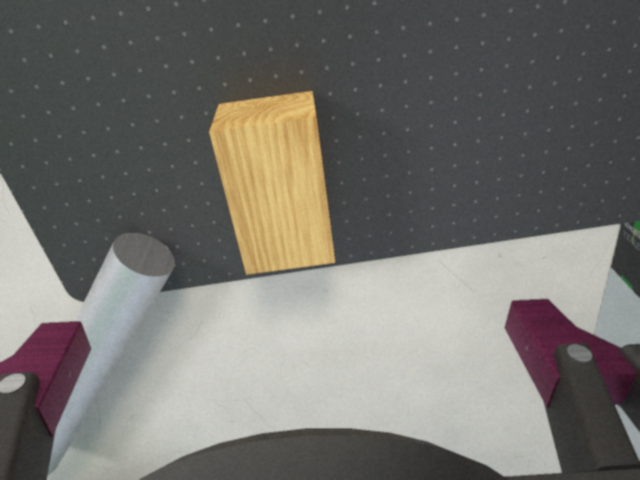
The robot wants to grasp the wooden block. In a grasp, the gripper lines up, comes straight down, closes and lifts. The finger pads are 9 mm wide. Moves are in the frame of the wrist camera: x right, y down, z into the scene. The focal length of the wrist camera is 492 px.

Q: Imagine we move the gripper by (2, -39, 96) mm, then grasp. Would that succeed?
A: Yes.

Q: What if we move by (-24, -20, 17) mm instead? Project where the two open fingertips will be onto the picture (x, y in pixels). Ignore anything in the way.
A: (29, 247) and (398, 231)

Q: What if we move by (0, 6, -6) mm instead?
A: (75, 369) and (516, 346)
